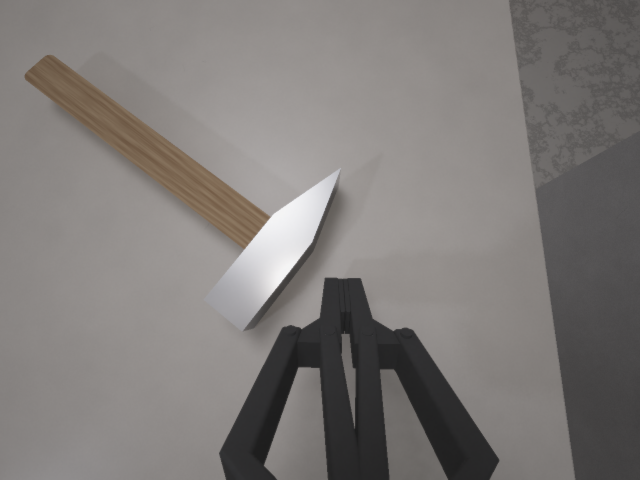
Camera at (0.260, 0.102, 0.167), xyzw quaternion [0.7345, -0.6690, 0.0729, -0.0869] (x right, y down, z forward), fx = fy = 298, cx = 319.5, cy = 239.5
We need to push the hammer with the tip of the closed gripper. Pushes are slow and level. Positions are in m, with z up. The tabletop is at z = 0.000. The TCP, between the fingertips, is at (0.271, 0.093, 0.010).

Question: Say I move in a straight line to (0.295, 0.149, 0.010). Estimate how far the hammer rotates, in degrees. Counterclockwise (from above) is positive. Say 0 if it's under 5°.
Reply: 0
